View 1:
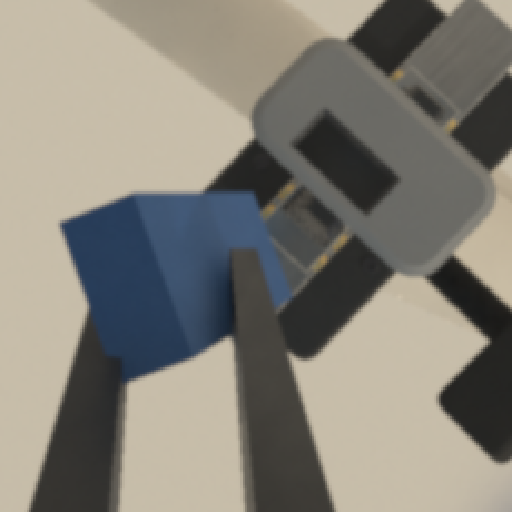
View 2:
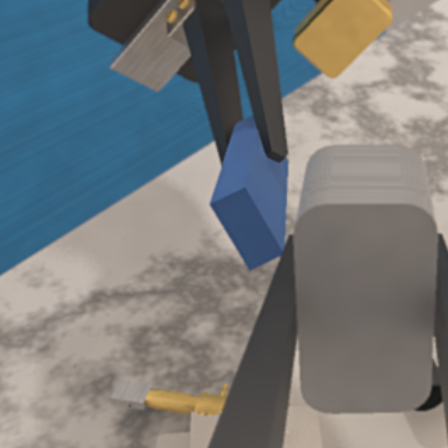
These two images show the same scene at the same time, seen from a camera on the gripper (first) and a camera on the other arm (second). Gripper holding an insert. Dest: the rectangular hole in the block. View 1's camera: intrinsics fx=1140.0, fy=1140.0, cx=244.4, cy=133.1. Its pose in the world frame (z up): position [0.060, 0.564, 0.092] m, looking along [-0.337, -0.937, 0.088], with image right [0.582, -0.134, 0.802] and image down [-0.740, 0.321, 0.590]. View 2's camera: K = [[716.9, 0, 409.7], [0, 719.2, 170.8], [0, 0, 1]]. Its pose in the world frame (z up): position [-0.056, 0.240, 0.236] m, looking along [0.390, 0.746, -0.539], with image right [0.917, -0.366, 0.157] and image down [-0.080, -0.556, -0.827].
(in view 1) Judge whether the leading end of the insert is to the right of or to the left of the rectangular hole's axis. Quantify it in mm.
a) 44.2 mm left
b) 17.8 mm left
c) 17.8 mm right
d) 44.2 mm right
b
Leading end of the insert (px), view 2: [247, 229]
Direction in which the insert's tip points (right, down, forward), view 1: [0.19, 0.05, 0.98]
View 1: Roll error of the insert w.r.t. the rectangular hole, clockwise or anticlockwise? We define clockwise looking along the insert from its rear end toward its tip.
Clockwise
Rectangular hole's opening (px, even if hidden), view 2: [347, 249]
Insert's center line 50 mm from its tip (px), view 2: [258, 166]
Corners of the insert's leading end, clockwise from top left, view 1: [204, 211], [253, 192], [292, 297], [243, 315]
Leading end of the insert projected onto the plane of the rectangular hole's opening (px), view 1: [252, 250]
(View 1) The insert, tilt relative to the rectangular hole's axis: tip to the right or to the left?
Right
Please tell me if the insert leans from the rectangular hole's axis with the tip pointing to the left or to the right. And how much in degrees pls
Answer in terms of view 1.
Right, 7°
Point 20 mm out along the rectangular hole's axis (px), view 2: [349, 210]
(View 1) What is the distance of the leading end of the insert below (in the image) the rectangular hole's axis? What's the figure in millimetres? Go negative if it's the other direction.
17.1
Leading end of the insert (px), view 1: [248, 254]
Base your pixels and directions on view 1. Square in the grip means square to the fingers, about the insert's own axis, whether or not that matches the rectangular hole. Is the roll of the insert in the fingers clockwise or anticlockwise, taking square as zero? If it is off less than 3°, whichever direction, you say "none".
Anticlockwise
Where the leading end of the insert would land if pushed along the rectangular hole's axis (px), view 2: [239, 254]
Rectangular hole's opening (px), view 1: [345, 161]
